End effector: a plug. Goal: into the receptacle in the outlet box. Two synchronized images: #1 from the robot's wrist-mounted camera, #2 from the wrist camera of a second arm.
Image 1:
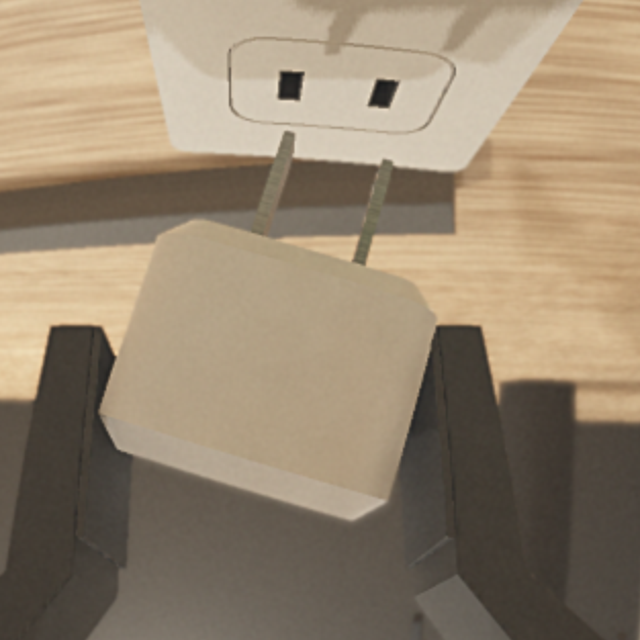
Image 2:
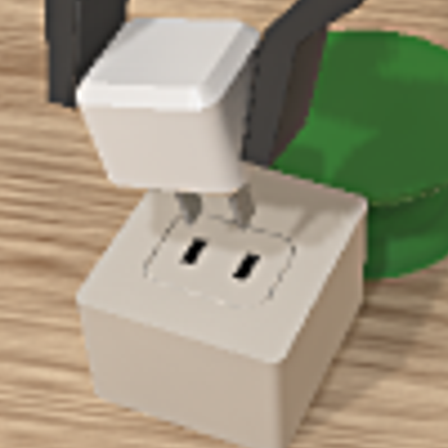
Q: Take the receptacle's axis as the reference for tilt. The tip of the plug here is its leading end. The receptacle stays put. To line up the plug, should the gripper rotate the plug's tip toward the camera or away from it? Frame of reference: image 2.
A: Rotate the tip 6.3° away from the camera.

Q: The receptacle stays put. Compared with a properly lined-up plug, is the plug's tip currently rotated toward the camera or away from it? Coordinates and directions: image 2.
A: The tip is rotated 6.3° toward the camera.

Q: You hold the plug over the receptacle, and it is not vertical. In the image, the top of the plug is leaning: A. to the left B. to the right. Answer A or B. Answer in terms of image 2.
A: A

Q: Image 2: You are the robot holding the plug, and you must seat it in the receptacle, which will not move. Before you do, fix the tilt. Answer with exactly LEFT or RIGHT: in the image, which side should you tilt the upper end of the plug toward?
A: RIGHT

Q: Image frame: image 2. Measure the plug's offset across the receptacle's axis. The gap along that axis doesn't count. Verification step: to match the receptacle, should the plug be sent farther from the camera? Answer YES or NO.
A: NO

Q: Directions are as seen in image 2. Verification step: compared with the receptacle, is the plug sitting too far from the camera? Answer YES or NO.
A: YES

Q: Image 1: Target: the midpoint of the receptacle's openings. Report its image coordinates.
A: (337, 89)

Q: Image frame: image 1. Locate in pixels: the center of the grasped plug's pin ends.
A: (337, 154)

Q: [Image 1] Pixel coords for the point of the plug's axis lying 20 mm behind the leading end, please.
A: (293, 297)

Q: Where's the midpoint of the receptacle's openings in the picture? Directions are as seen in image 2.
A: (220, 258)

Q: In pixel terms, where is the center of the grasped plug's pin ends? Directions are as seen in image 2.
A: (221, 219)

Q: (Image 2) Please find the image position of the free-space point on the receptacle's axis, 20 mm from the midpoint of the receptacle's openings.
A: (215, 193)

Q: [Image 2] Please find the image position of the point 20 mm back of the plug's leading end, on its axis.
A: (196, 146)

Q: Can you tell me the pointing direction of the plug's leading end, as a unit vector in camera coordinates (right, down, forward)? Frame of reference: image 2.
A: [0.19, 0.69, 0.70]

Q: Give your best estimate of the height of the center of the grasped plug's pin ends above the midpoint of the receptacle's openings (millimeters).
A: 10.6

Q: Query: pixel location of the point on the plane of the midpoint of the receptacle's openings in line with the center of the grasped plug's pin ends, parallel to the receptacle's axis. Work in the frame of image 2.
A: (223, 253)

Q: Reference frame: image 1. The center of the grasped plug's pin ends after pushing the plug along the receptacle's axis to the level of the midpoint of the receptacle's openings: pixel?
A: (339, 83)

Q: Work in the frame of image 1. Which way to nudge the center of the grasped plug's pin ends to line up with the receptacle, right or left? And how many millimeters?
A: 0.3 mm left
